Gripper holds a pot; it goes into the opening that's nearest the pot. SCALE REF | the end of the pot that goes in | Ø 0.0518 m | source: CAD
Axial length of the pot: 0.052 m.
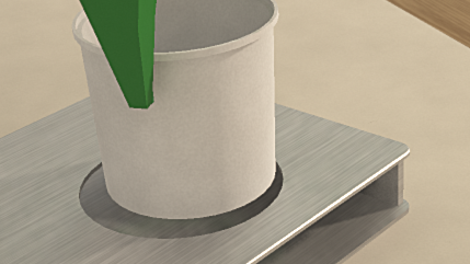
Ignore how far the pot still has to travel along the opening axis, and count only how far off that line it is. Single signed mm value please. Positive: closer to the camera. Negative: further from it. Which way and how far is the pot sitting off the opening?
-1.4

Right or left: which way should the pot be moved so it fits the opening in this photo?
left

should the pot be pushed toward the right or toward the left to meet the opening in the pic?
toward the left
